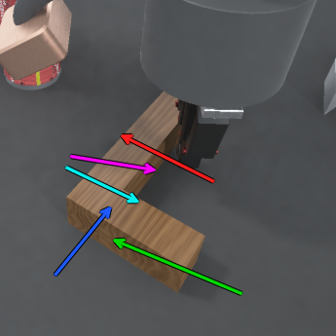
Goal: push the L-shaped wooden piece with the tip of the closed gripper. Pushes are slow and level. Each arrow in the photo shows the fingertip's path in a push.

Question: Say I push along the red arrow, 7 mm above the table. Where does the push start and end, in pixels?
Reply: From (212, 181) to (122, 136)

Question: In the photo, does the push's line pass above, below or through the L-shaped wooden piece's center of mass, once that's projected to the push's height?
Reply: Above it

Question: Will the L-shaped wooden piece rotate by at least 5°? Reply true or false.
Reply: true
